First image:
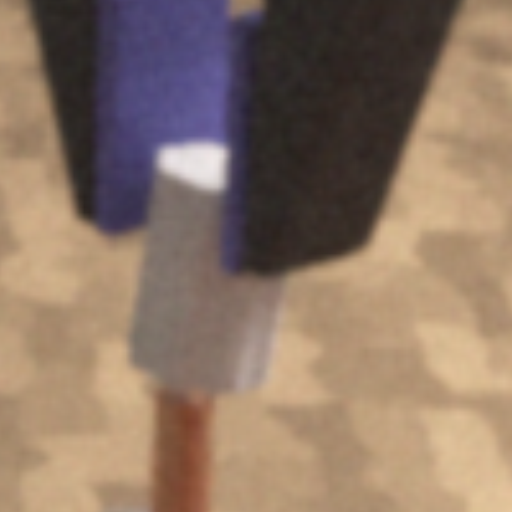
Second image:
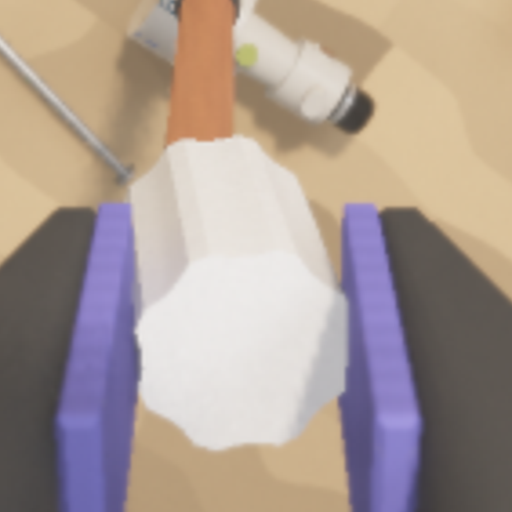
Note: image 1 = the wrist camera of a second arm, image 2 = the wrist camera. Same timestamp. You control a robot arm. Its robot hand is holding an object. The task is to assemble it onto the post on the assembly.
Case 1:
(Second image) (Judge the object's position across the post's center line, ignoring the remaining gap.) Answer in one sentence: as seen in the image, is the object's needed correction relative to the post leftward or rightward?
Its needed correction is leftward.
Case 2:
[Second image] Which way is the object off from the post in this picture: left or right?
right
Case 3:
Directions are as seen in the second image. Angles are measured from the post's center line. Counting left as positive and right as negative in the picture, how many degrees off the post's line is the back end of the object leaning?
-7°
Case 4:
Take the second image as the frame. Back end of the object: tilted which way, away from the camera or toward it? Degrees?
Toward the camera, 4°
